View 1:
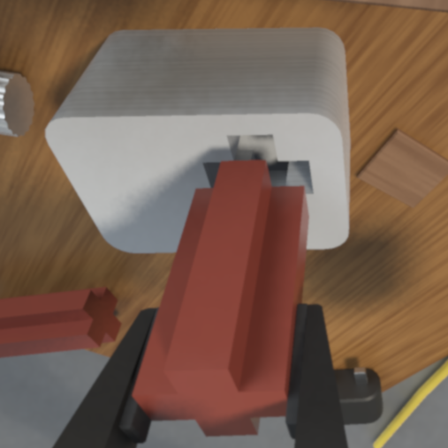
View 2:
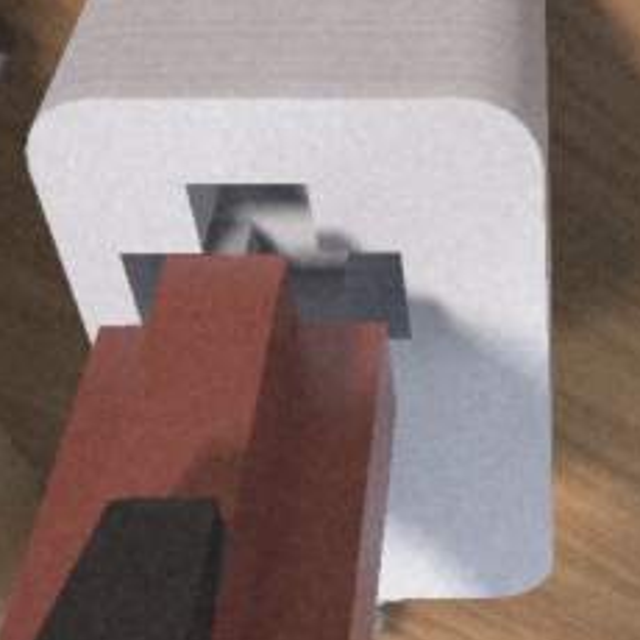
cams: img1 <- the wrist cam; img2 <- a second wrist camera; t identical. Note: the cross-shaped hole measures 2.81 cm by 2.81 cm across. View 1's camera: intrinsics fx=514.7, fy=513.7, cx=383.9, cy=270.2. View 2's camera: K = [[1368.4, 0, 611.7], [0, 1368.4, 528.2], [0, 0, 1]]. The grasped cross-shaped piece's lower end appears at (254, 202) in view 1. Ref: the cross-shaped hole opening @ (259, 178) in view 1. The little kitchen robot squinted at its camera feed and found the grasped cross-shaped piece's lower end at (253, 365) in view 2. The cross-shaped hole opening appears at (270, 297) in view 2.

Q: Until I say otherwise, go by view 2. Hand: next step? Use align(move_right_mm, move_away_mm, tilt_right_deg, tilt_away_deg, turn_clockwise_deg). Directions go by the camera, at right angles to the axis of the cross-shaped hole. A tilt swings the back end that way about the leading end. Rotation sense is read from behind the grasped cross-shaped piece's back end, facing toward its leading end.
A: align(0.3, -0.2, 0, 0, 0)
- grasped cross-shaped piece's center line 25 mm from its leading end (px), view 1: (240, 276)
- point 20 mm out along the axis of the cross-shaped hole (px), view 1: (249, 230)
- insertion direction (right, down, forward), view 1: [-0.03, -0.76, 0.65]
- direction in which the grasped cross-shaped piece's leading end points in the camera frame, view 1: [-0.04, -0.76, 0.65]
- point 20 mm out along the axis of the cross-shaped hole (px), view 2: (242, 434)
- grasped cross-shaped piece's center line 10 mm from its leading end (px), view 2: (238, 437)
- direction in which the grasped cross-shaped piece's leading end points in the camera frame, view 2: [-0.03, -0.75, 0.66]
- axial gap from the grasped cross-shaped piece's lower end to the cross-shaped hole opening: 10.3 mm
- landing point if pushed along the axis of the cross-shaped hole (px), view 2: (266, 298)
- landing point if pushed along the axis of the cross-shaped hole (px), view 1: (259, 177)
